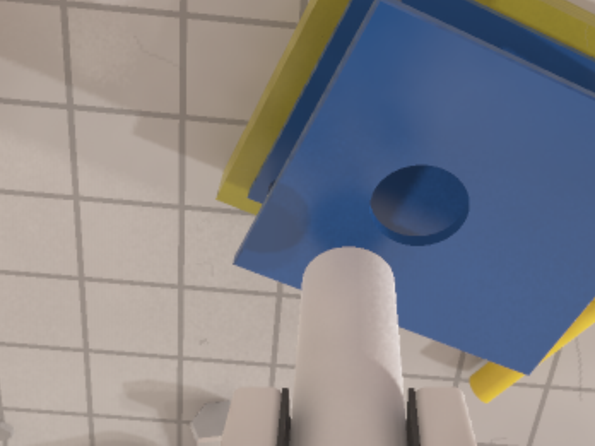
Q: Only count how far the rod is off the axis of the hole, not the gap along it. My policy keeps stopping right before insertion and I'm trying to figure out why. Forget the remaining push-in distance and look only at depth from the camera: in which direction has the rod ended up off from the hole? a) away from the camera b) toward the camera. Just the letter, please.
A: a

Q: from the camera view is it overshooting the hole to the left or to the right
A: to the left

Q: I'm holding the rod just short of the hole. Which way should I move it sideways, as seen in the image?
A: Right.

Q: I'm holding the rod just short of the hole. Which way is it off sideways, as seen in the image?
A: Left.
